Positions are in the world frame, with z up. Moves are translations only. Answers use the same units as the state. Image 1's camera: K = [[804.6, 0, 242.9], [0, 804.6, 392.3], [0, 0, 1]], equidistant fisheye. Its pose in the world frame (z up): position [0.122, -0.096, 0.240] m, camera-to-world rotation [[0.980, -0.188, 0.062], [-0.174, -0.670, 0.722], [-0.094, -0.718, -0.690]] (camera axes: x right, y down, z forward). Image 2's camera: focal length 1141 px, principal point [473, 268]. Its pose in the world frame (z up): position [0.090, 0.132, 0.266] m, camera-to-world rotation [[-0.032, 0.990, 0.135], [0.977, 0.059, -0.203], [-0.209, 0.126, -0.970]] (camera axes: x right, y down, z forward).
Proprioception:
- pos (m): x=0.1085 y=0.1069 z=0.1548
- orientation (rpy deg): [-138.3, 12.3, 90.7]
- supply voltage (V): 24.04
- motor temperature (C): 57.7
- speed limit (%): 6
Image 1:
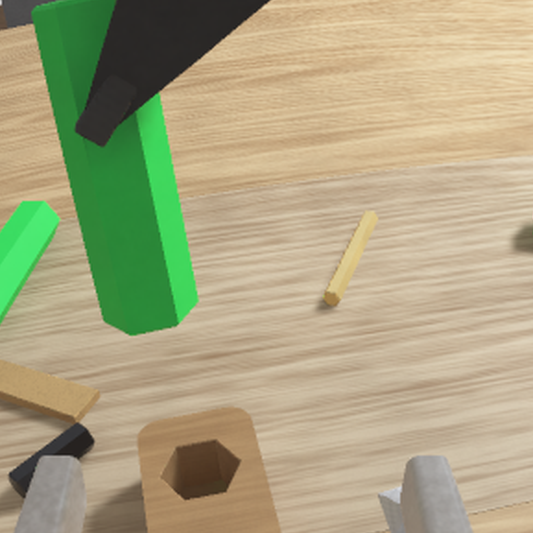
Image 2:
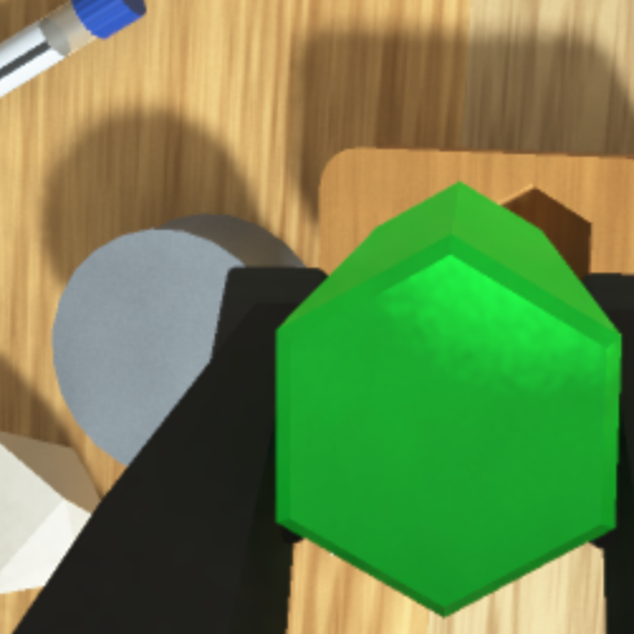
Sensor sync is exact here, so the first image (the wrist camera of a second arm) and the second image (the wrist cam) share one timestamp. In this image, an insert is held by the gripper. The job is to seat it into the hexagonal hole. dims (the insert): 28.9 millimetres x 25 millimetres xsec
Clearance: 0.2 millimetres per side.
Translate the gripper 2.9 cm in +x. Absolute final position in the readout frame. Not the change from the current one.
x=0.1375 y=0.1069 z=0.1548
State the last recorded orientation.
[-138.3, 12.3, 90.7]
